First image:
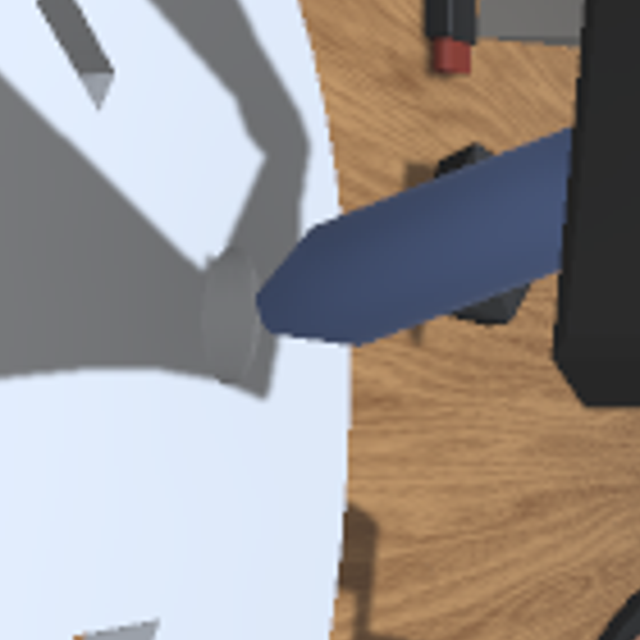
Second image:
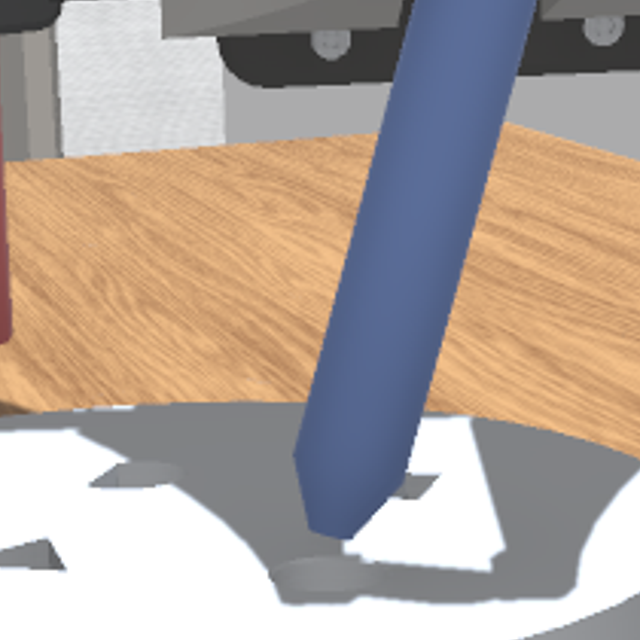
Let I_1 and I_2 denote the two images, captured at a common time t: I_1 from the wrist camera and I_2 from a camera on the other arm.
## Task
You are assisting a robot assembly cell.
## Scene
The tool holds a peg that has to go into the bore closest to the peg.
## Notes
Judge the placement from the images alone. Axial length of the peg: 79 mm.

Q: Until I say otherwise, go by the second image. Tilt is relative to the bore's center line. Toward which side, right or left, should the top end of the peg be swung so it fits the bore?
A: left
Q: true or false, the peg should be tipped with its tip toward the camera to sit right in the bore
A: false
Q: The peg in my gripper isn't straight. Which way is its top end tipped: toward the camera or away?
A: Away from the camera.
